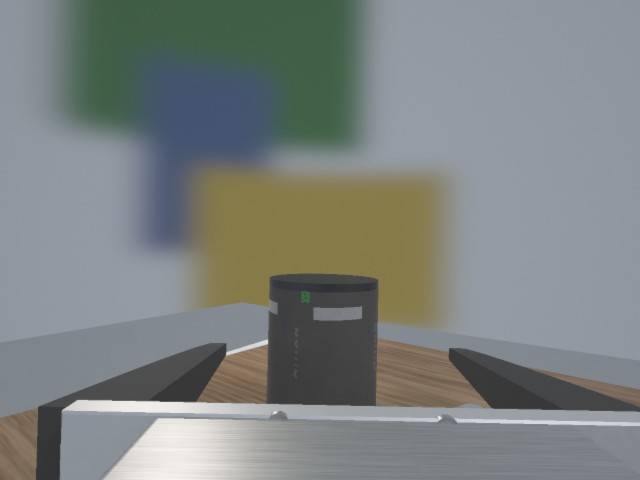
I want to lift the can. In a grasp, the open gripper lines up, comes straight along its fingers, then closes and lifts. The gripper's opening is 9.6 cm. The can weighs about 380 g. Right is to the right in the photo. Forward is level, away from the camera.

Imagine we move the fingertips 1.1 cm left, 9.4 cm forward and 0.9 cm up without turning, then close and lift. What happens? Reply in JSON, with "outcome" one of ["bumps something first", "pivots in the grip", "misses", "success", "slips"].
{"outcome": "success"}

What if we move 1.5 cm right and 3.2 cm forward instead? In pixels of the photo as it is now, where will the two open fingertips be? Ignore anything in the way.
(271, 331) and (456, 335)

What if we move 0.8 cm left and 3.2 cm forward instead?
(226, 330) and (412, 334)

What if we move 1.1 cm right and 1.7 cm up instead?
(253, 310) and (474, 315)

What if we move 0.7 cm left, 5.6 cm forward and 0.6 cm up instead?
(238, 311) and (403, 315)

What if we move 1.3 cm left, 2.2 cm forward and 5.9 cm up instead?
(214, 215) and (409, 220)

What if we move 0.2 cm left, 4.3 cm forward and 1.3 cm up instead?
(243, 302) and (418, 306)

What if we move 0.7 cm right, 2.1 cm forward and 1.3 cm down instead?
(251, 363) and (448, 368)

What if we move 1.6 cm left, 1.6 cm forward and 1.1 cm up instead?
(202, 315) and (403, 319)
